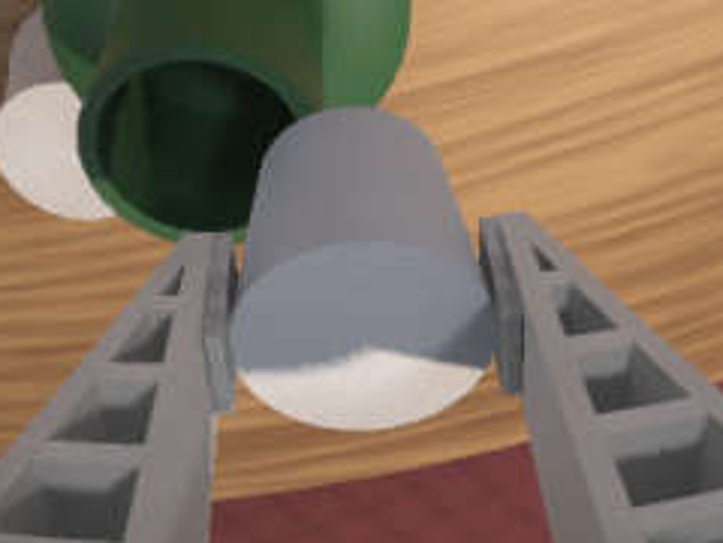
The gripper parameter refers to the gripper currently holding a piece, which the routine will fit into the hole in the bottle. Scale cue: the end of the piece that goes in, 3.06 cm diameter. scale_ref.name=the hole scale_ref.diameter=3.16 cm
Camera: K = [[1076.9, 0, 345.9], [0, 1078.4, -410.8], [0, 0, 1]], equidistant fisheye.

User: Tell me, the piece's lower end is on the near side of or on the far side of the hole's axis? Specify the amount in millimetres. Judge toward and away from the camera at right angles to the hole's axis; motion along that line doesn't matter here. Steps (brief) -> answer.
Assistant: Leading end at [352, 183], hole at [199, 150]
Gap along the axis ≈ 0.3 mm
Pushed straight in, it lands at [352, 182]
Its miss has a component of 22.9 px to the far side
Scale that way ≈ 5.36 px/mm
Offset = 22.9 / 5.36 = 4.3 mm
So: 4.3 mm to the far side
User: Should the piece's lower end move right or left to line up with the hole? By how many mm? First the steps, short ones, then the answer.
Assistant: Leading end at [352, 183], hole at [199, 150]
Gap along the axis ≈ 0.3 mm
Pushed straight in, it lands at [352, 182]
Its miss has a component of 154.4 px right
Scale that way ≈ 6.68 px/mm
Offset = 154.4 / 6.68 = 23.1 mm
So: 23.1 mm left
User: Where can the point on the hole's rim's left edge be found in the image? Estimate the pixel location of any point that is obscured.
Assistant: [95, 140]
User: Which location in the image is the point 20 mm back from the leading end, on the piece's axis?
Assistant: [357, 259]
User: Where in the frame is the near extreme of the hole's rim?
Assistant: [201, 60]
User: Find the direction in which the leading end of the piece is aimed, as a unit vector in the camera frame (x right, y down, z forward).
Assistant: [-0.03, -0.02, 1.00]
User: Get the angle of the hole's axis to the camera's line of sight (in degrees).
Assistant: 32
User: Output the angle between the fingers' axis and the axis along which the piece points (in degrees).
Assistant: 1
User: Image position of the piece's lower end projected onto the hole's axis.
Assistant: [199, 151]
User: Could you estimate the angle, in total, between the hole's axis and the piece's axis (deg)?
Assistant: 1
